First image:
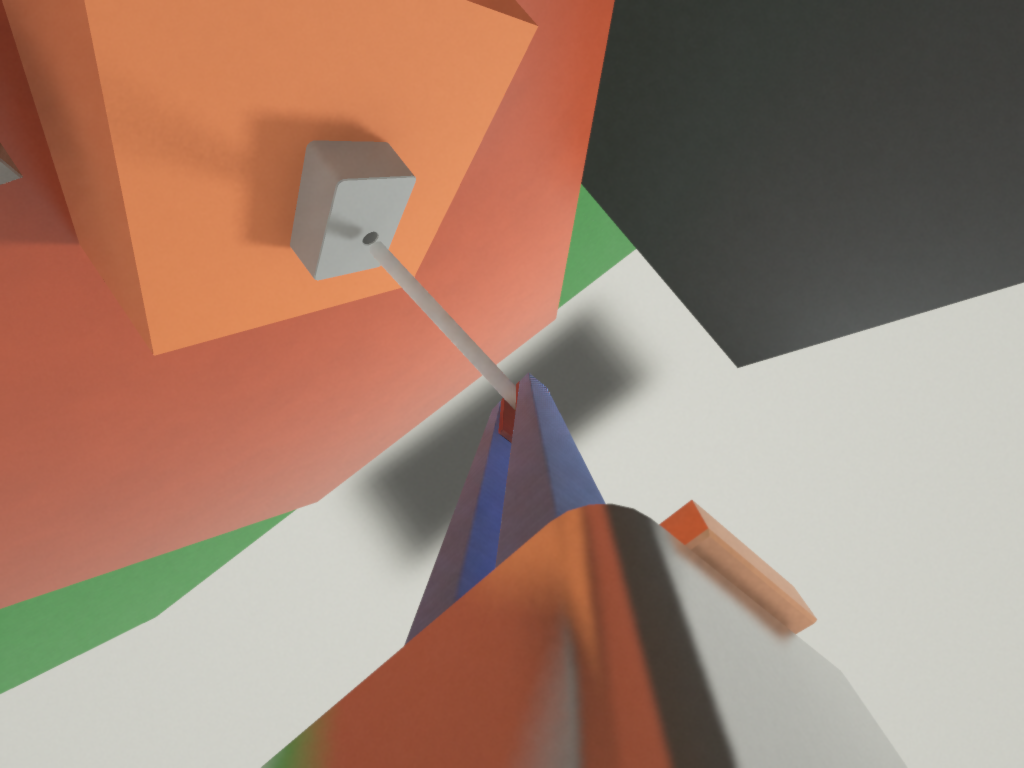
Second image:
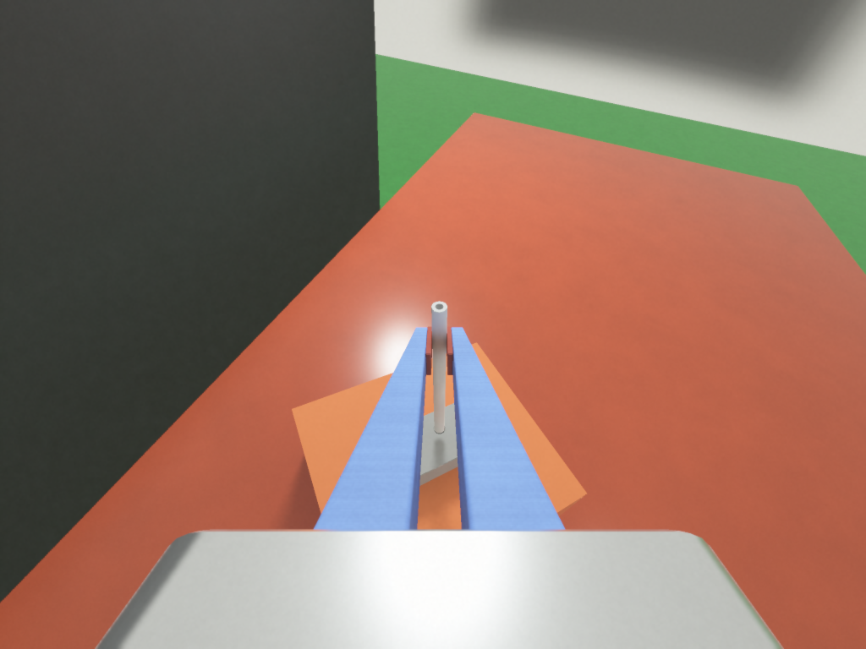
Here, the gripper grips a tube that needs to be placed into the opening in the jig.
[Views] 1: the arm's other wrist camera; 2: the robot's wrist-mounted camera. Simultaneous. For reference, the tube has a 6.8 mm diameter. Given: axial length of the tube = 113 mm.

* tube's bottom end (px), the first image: [375, 247]
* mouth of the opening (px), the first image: [370, 238]
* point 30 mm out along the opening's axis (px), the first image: [410, 291]
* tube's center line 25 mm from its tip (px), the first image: [413, 288]
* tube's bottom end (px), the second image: [439, 428]
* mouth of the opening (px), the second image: [439, 428]
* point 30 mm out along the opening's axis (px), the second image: [444, 406]
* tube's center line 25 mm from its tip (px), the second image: [439, 409]
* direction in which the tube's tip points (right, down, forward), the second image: [0.00, 0.67, 0.74]
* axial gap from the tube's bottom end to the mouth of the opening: 7 mm
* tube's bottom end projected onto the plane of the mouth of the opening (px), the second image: [438, 433]
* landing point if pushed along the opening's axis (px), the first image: [366, 235]
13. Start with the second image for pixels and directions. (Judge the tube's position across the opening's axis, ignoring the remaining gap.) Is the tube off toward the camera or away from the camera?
toward the camera
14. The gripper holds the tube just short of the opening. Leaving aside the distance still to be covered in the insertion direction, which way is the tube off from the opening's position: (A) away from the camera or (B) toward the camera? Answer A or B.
B
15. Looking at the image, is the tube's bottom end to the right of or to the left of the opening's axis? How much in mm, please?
0 mm
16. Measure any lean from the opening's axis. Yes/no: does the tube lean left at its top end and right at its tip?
yes
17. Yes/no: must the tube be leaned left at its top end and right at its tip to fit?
no
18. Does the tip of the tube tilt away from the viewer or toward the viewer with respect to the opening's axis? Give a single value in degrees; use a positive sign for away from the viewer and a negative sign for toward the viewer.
1
